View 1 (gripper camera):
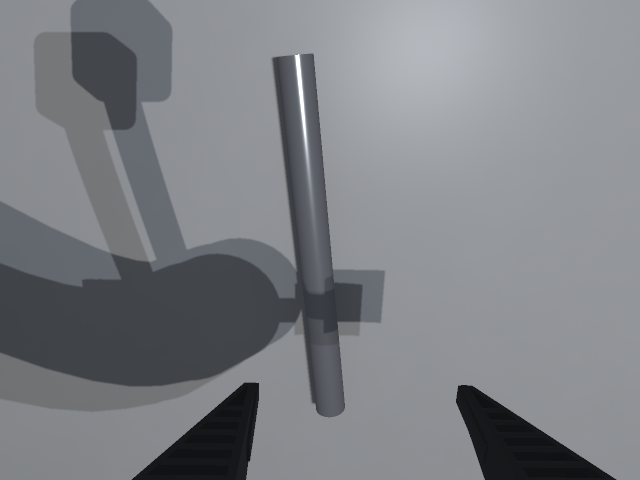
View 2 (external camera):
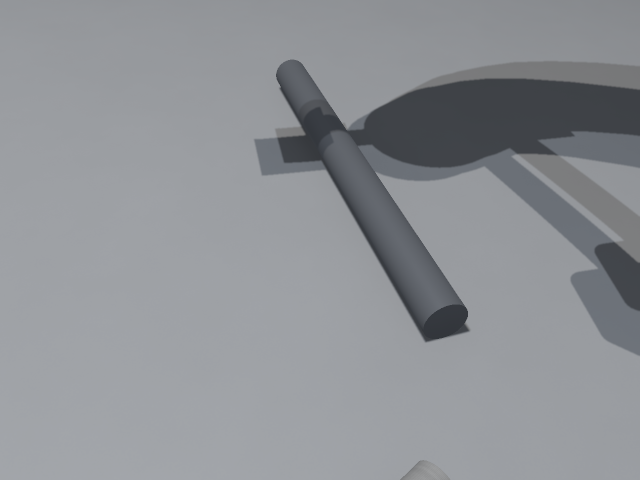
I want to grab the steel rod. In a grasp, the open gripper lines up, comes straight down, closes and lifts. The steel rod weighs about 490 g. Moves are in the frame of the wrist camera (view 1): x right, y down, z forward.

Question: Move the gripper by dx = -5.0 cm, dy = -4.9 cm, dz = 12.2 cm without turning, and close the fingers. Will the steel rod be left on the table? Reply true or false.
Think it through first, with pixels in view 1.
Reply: Open fingertips: [199, 247] and [318, 250]
Their height above the table: 0.3 cm
Way in: a finger hits the steel rod at [319, 265].
Answer: true
